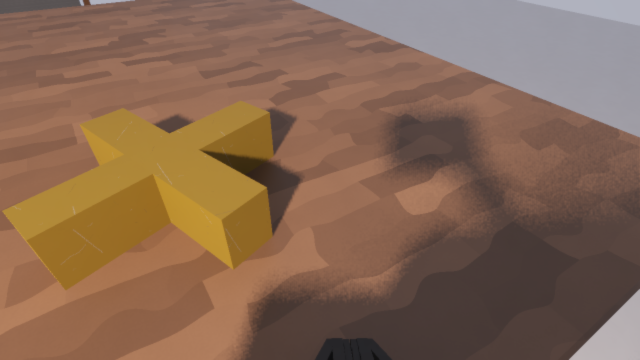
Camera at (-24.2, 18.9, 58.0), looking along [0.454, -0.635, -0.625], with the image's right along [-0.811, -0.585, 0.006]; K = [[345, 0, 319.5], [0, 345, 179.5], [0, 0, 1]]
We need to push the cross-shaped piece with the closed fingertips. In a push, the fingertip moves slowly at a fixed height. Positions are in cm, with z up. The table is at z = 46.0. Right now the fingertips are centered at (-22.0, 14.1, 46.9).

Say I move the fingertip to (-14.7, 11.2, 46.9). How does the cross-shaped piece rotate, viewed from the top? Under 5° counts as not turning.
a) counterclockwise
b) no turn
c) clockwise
a
